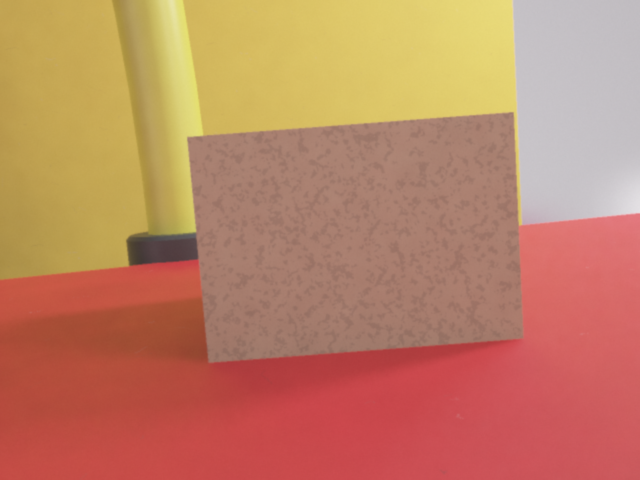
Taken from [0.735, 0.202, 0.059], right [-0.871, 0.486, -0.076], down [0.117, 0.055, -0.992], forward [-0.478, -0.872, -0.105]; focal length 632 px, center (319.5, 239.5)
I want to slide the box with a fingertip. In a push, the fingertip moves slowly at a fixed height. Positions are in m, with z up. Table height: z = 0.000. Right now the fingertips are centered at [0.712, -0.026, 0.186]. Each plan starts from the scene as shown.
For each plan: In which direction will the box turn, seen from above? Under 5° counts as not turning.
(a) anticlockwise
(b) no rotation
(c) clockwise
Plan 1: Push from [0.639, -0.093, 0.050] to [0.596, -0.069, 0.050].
c
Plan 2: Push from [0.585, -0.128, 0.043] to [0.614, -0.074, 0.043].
a
